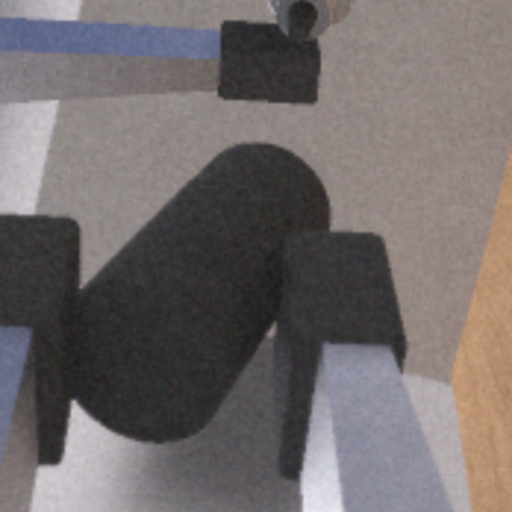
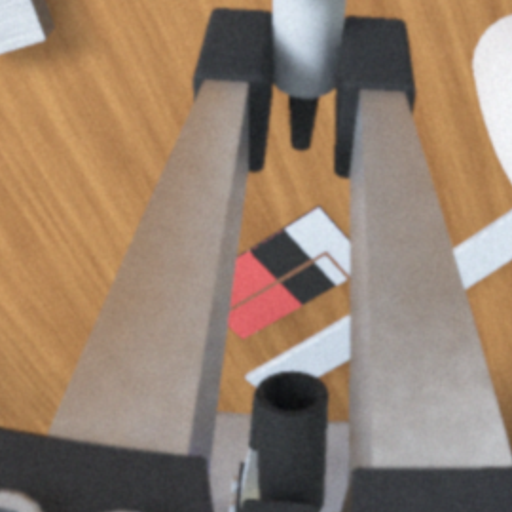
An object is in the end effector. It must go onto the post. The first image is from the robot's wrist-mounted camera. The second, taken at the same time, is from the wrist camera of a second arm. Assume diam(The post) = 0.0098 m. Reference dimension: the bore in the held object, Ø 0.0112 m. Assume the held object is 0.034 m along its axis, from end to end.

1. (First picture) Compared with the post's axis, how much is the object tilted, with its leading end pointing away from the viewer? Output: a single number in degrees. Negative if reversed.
+2
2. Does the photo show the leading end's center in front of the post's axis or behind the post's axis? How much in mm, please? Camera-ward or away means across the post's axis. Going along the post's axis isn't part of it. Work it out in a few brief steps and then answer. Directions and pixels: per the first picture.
The first picture: leading end at (263, 208), post at (297, 35)
The second picture: leading end at (291, 392), post at (300, 145)
Let g be the gap along the axis, d the offset away from the first picture's camera, and s the offset to the right in the first picture
s ≈ 1.1 mm
In the first picture it looks 18.2 mm out along the axis: 0.33 g + 0.95 d - 0.01 s = 18.2
In the second picture it looks 49.6 mm out along the axis: 0.83 g + 0.08 d - 0.55 s = 49.6
Solving: g = 60.7 mm, d = -1.9 mm
So: In front, 1.9 mm
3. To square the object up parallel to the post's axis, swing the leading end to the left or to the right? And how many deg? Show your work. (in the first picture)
Leading end at (263, 208)
30 mm back along its center line: (153, 344)
If it were straight, that would be at (221, 375)
The difference has a component of 73.7 px to the left
At about 12.24 px/mm, that's 73.7 / 12.24 = 6.0 mm
Its back end leans asin(6.0 / 30) = 12° that way, so its leading end points to the right
So: Left, 12 deg
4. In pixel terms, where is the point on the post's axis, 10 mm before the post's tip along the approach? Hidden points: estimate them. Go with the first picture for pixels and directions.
(291, 57)
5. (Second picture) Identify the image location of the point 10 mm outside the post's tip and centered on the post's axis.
(297, 199)
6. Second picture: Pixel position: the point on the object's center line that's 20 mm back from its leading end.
(291, 460)
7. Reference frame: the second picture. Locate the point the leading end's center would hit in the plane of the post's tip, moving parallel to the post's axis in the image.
(310, 140)
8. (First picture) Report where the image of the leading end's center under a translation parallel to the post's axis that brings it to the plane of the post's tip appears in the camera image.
(307, 28)
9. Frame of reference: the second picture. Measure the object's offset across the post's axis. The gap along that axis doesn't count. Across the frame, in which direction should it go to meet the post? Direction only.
left
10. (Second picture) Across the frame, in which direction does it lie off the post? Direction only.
right
